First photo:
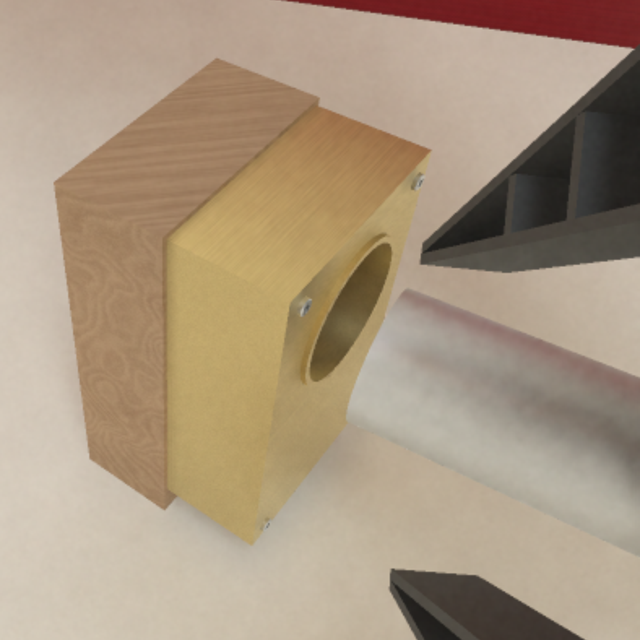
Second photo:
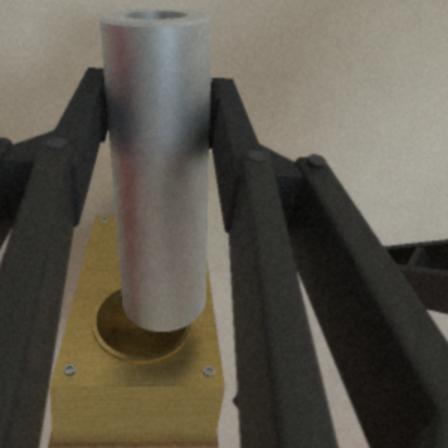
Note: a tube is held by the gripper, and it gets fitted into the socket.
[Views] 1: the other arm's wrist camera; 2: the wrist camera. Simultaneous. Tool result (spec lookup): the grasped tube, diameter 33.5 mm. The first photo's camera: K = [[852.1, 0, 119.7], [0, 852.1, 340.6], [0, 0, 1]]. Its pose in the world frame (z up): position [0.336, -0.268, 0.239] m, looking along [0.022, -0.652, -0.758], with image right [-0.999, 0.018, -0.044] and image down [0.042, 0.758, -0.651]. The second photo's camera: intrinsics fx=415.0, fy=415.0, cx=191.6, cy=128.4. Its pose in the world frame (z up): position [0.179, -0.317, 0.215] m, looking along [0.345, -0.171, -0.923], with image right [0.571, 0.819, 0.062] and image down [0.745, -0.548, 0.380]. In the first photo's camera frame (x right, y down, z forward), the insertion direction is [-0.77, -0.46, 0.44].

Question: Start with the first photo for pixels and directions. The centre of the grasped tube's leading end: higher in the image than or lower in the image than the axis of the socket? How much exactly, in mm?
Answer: Lower, 5.9 mm

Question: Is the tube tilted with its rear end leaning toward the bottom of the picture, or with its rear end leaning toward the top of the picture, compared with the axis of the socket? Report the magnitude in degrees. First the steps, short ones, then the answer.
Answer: Tip at (378, 355)
50 mm back along its center line: (608, 453)
If it were straight, that would be at (600, 470)
The difference has a component of 18.9 px toward the top of the picture
At about 4.94 px/mm, that's 18.9 / 4.94 = 3.8 mm
Its rear end leans asin(3.8 / 50) = 4° that way, so its tip points toward the bottom of the picture
=> Up, 4°

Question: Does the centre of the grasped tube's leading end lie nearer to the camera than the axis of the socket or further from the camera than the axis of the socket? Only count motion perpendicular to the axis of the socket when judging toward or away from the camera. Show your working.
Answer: The first photo: tip at (378, 355), socket at (351, 313)
The second photo: tip at (164, 297), socket at (142, 316)
Let g be the gap along the axis, d the offset away from the first photo's camera, and s the offset downward in the first photo
s ≈ 5.9 mm
In the first photo it looks 9.8 mm out along the axis: 0.97 g + 0.24 d = 9.8
In the second photo it looks 8.3 mm across the axis (right is positive): -0.66 d + 0.75 s = 8.3
Solving: g = 11.6 mm, d = -5.9 mm
=> Nearer

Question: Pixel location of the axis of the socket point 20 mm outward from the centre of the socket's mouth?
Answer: (428, 352)

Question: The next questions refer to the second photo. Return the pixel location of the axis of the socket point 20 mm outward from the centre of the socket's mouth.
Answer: (145, 278)

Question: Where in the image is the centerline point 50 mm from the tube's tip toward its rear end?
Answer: (161, 190)

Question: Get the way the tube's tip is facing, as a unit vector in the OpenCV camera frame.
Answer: [0.00, 0.92, 0.39]

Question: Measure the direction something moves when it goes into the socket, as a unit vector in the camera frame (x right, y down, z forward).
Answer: [-0.10, 0.92, 0.37]

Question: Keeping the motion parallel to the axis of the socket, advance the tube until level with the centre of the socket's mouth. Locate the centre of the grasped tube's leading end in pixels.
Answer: (162, 318)

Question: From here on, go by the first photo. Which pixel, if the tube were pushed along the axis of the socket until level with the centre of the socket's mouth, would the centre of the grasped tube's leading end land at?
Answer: (334, 332)

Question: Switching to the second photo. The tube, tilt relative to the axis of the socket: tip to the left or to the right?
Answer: Right

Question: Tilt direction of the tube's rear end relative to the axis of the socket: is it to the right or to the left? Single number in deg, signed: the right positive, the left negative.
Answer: -6
